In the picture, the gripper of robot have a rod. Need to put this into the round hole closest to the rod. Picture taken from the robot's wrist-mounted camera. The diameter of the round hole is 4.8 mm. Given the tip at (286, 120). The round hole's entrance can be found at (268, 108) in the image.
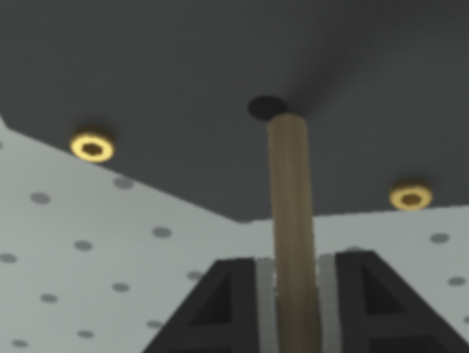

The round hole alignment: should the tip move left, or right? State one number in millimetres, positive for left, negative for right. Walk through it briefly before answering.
Tip at (286, 120), round hole at (268, 108)
Gap along the axis ≈ 0.3 mm
Pushed straight in, it lands at (286, 118)
Its miss has a component of 19.3 px right
Scale that way ≈ 8.48 px/mm
Offset = 19.3 / 8.48 = 2.3 mm
Answer: 2.3
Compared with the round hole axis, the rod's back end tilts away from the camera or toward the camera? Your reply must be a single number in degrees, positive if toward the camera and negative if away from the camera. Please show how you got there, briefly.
Tip at (286, 120)
20 mm back along its center line: (295, 270)
If it were straight, that would be at (282, 264)
The difference has a component of 5.3 px away from the camera
At about 4.73 px/mm, that's 5.3 / 4.73 = 1.1 mm
Its back end leans asin(1.1 / 20) = 3° that way, so its tip points toward the camera
Answer: -3
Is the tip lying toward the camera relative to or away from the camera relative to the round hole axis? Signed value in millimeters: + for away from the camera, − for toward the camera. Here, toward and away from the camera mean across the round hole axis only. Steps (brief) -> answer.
Tip at (286, 120), round hole at (268, 108)
Gap along the axis ≈ 0.3 mm
Pushed straight in, it lands at (286, 118)
Its miss has a component of 9.4 px away from the camera
Scale that way ≈ 5.41 px/mm
Offset = 9.4 / 5.41 = 1.7 mm
Answer: 1.7
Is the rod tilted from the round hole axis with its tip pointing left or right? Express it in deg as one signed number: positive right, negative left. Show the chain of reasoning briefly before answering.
Tip at (286, 120)
20 mm back along its center line: (295, 270)
If it were straight, that would be at (282, 264)
The difference has a component of 14.1 px right
At about 9.08 px/mm, that's 14.1 / 9.08 = 1.6 mm
Its back end leans asin(1.6 / 20) = 5° that way, so its tip points left
Answer: -5
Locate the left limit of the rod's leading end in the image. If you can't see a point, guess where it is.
(273, 121)
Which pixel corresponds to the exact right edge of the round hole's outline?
(288, 109)
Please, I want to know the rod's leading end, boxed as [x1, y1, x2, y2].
[273, 112, 300, 128]
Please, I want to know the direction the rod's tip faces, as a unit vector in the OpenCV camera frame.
[-0.05, -0.89, 0.44]
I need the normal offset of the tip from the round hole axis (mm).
2.9 mm
